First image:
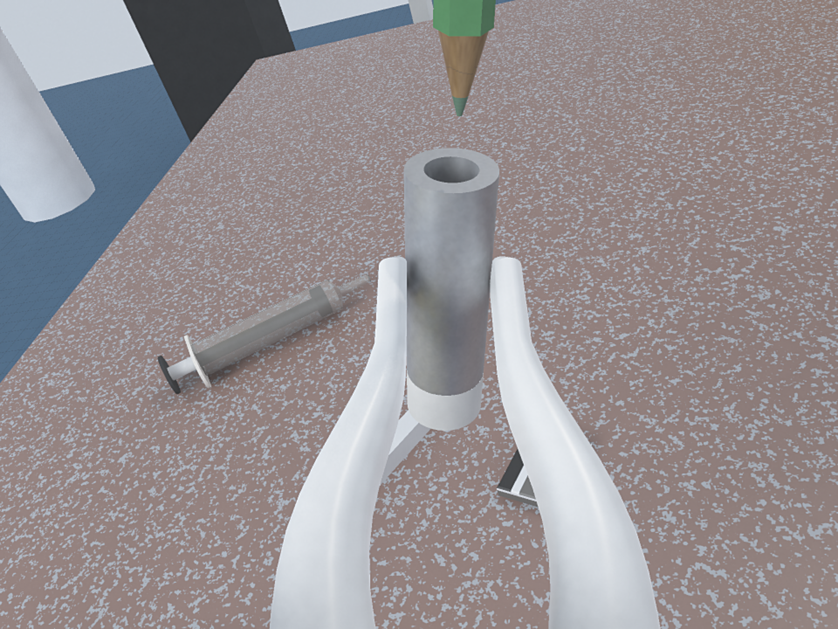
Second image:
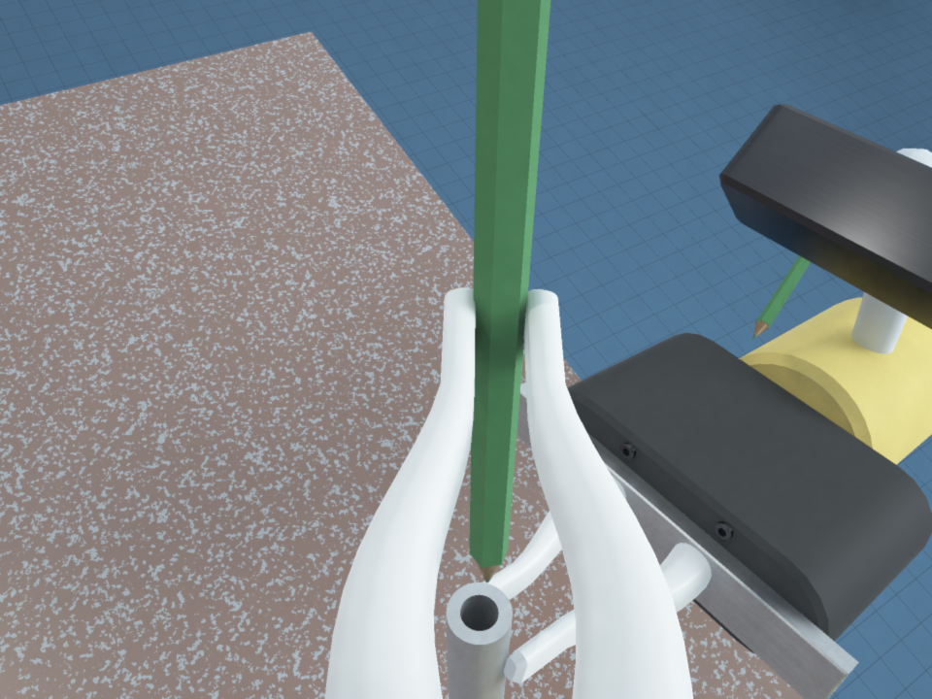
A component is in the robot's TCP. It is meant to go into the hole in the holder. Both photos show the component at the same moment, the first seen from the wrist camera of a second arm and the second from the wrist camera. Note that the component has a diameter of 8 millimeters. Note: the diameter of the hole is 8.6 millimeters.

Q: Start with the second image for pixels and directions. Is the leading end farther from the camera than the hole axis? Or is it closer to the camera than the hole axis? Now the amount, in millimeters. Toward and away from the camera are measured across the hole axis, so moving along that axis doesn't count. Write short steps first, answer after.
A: The second image: leading end at x=487, y=581, hole at x=479, y=612
The first image: leading end at x=459, y=115, hole at x=451, y=169
Let g be the gap along the axis, d the offset away from the second image's camera, and s the offset to the right in the second image
s ≈ 1.4 mm
In the second image it looks 6.5 mm out along the axis: 0.45 g + 0.89 d - 0.01 s = 6.5
In the first image it looks 7.5 mm out along the axis: 0.89 g - 0.3 d - 0.36 s = 7.5
Solving: g = 9.8 mm, d = 2.4 mm
Answer: 2.4 mm farther

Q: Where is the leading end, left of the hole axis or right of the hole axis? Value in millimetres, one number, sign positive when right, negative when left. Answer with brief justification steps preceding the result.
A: Leading end at x=487, y=581, hole at x=479, y=612
Gap along the axis ≈ 9.8 mm
Pushed straight in, it lands at x=486, y=603
Its miss has a component of 6.1 px right
Scale that way ≈ 4.5 px/mm
Offset = 6.1 / 4.5 = 1.4 mm
Answer: 1.4

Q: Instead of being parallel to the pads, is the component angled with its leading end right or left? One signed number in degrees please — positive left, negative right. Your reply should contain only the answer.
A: -1

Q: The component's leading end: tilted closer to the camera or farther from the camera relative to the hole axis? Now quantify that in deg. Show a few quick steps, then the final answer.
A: If it were straight, the component would be seen about 29° from end-on
It's seen about 29° from end-on
Its back end leans 29 - 29 = 0°
Answer: 0°
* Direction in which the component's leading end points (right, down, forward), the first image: [-0.01, 0.78, 0.63]
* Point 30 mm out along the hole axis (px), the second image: x=482, y=538
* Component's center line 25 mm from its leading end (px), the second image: x=490, y=515
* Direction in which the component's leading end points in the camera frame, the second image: [0.00, 0.72, 0.70]
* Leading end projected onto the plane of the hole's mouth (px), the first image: x=457, y=177

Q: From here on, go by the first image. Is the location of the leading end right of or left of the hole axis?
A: Right

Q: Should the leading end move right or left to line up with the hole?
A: Left
